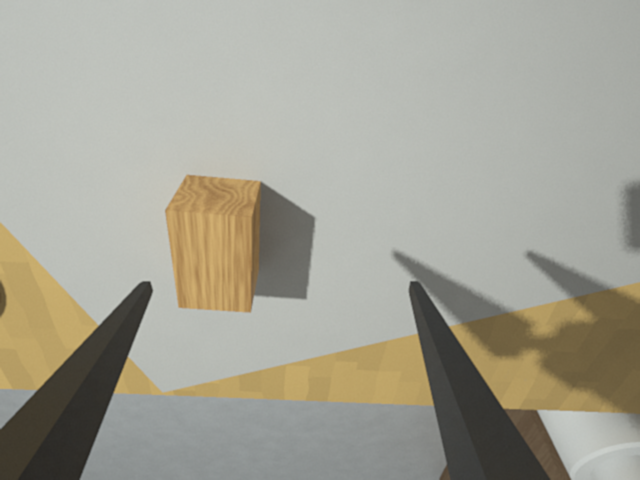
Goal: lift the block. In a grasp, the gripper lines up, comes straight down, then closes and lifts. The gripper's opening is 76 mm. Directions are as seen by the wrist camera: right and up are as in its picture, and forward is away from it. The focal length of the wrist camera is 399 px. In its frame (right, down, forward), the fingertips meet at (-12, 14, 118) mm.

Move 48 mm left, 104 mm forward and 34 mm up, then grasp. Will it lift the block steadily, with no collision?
Yes.
